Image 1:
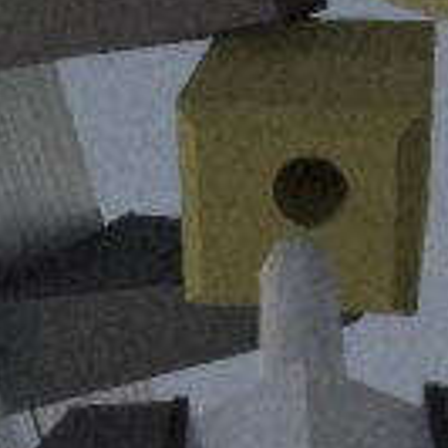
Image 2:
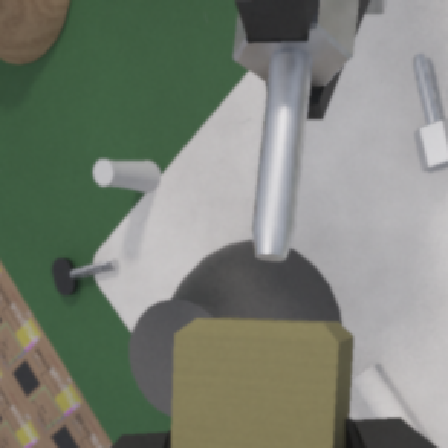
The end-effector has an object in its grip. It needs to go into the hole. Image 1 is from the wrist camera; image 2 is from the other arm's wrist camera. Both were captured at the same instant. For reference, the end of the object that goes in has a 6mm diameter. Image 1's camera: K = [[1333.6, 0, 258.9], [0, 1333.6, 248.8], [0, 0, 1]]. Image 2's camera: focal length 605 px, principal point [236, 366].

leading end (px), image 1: [297, 254]
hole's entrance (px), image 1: [310, 192]
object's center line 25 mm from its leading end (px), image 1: [308, 439]
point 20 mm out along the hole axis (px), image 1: [276, 304]
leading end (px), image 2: [270, 257]
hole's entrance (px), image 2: [255, 319]
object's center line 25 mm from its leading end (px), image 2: [289, 80]
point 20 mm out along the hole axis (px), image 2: [261, 171]
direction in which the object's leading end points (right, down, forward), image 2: [-0.11, 0.99, -0.05]
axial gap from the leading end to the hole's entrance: 8.5 mm
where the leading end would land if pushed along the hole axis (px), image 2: [267, 319]
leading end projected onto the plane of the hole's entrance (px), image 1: [310, 210]
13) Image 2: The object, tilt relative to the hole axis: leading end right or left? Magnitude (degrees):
left, 4°
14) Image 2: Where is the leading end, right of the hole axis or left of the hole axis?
right
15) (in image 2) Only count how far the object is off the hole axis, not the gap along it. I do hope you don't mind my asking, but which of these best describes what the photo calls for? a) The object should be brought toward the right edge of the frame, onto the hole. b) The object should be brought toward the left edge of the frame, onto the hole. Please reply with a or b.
b
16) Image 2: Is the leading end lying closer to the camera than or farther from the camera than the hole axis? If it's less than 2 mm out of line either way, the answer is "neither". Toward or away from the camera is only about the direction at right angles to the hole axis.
neither
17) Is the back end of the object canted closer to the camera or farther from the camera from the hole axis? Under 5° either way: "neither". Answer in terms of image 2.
farther
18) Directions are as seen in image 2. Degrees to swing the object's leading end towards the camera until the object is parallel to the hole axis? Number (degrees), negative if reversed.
-9
